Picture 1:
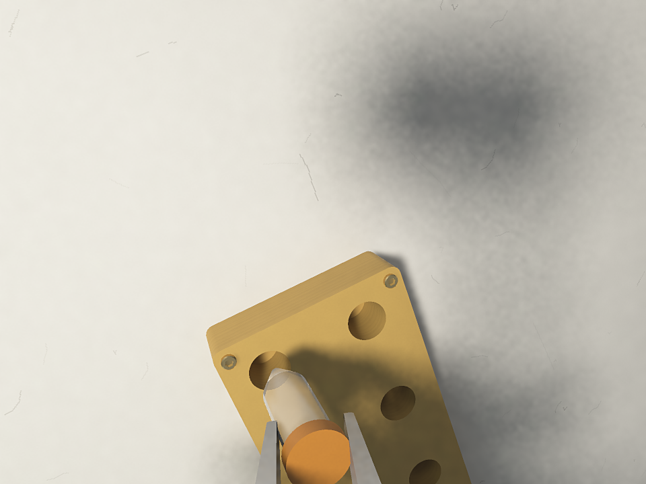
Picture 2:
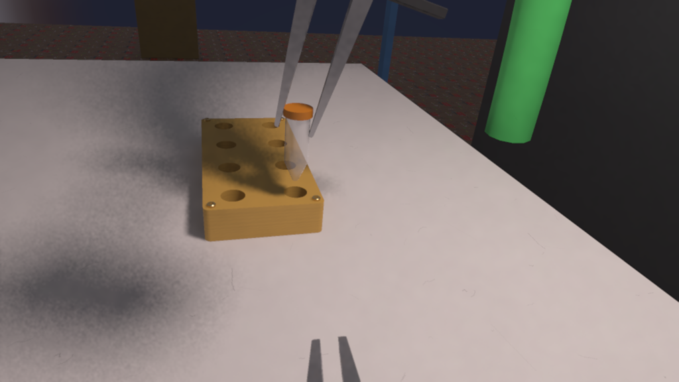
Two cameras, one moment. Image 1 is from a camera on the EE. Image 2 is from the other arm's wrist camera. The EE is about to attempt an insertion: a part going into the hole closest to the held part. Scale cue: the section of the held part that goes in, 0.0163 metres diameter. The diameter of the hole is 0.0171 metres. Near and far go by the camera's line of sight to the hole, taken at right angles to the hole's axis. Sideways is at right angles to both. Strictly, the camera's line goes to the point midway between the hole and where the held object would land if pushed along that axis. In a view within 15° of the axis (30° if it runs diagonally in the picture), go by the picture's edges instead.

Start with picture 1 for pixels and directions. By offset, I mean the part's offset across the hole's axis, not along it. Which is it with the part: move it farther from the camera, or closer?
Move it farther from the camera, 5.7 mm.
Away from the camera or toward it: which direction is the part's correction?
Away from the camera.
